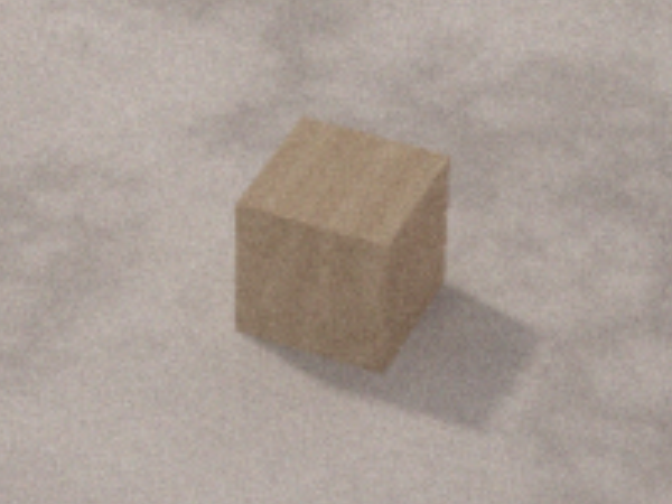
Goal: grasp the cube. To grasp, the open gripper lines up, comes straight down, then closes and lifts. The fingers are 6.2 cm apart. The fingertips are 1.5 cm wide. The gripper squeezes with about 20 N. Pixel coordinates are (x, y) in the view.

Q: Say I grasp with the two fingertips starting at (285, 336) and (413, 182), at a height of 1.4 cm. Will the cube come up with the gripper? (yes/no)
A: yes
